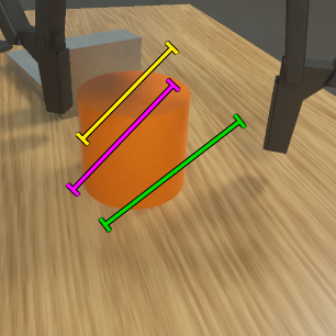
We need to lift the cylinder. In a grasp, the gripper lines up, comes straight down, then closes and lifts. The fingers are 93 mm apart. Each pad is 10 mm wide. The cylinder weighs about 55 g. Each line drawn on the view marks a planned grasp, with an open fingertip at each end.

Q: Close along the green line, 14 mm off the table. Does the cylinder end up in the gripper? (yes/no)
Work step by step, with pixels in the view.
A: Open fingertips: [105, 224] and [239, 121]
Way in: clear.
The fingers overlap it by 26 mm from their tips.
They only catch its edge, so the first finger pushes it aside.
Answer: no
